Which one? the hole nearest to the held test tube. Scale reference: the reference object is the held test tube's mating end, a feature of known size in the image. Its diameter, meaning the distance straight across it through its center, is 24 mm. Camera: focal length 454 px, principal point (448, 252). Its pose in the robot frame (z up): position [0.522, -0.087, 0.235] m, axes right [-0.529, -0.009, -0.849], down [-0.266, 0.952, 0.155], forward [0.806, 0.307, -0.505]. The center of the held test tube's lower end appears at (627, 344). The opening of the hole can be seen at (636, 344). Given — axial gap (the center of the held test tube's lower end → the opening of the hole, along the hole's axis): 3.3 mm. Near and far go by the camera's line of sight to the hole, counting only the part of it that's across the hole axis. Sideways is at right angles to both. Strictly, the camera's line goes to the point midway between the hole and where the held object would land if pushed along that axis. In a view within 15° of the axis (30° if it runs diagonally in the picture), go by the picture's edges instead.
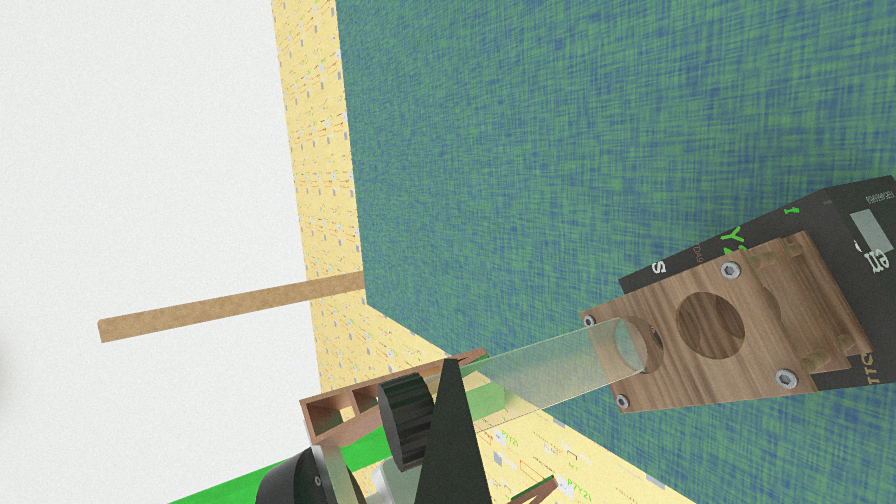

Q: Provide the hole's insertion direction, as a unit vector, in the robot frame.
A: [0.00, 0.00, -1.00]

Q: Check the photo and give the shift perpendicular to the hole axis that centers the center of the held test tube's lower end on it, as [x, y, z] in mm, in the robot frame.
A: [-2.1, 0.0, 0.0]

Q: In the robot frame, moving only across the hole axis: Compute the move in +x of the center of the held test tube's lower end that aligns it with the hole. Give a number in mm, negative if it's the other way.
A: -2.1

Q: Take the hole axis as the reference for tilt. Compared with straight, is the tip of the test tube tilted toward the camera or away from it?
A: The tip is tilted 10° toward the camera.

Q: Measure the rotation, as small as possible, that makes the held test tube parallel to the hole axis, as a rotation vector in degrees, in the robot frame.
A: [5, -9, 0]

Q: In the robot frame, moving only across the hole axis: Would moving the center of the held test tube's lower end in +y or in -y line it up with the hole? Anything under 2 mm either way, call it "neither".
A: neither

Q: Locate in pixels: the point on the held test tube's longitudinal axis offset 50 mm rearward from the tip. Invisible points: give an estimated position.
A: (526, 379)

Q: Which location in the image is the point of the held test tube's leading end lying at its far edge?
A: (613, 350)

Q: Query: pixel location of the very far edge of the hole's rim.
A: (616, 352)

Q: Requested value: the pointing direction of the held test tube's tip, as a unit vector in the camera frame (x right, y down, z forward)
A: [0.92, -0.20, 0.35]

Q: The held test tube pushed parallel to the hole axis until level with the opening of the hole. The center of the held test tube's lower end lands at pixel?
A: (632, 342)

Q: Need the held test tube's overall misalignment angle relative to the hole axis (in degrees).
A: 10°
